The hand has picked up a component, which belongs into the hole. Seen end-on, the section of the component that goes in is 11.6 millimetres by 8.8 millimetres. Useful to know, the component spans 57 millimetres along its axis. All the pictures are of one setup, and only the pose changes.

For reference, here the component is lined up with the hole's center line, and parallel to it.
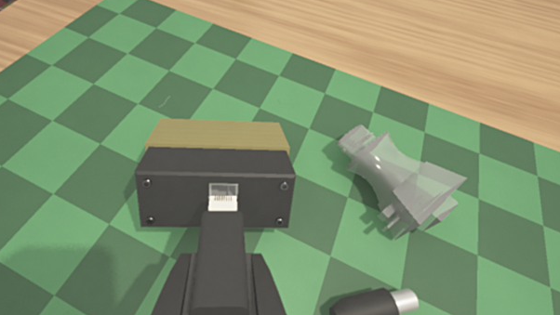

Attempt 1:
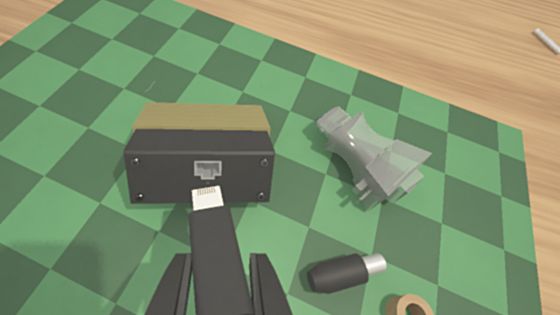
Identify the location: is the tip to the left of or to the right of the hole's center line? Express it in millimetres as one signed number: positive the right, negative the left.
-0.2

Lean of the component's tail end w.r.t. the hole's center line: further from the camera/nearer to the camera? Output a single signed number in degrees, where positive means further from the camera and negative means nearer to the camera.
6

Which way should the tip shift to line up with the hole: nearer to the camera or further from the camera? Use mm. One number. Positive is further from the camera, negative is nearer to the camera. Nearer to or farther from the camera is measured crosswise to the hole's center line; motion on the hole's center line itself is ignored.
1.5
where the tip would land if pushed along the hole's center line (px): x=207, y=165
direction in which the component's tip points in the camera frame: [-0.22, -0.54, 0.81]

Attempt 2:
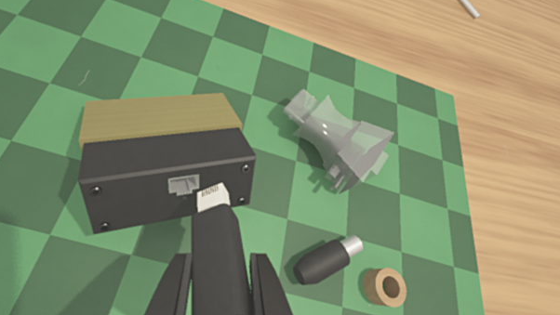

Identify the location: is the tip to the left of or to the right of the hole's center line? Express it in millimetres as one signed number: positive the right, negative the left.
10.8

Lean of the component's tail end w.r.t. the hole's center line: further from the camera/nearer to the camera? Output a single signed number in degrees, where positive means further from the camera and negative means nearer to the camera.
-3

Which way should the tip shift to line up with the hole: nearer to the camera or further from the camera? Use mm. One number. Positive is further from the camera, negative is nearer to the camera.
-2.2
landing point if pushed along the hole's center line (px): x=208, y=179
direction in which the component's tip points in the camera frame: [-0.16, -0.56, 0.82]

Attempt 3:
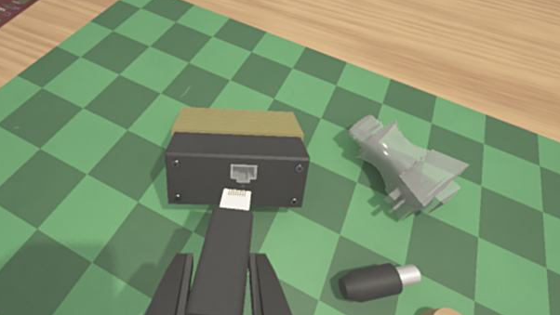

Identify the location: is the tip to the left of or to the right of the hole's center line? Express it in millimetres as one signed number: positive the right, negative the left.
-3.3

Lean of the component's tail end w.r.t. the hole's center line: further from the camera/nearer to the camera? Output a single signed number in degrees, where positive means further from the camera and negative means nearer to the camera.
5

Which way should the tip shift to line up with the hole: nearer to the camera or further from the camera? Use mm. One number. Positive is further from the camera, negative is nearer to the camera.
2.9
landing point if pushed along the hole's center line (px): x=237, y=167
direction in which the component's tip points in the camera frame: [0.09, -0.50, 0.86]
